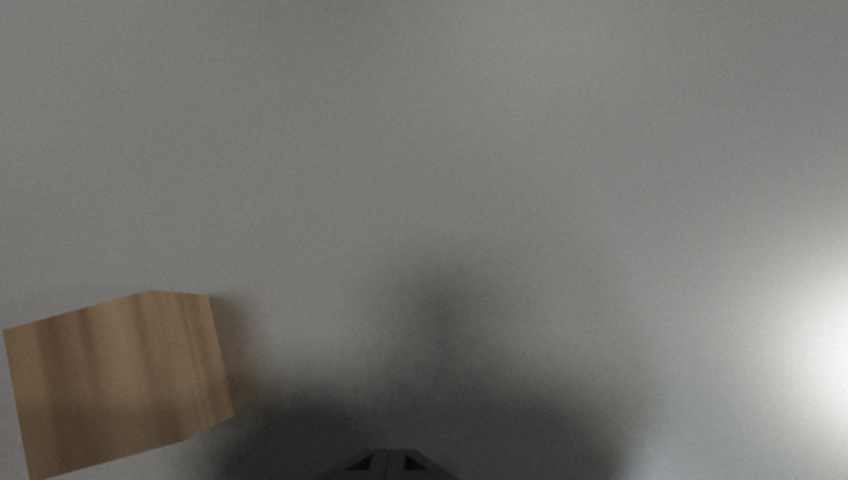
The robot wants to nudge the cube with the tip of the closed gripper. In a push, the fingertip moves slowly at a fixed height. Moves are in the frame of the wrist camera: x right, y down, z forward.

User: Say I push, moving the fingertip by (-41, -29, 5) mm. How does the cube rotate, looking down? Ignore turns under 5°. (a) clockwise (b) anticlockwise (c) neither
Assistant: b
